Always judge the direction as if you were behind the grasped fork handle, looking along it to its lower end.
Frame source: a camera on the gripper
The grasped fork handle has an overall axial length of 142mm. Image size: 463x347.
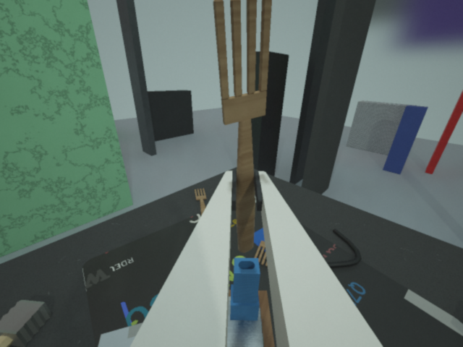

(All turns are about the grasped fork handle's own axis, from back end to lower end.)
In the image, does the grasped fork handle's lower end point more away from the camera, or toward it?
Away
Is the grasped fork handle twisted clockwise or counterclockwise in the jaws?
Counterclockwise
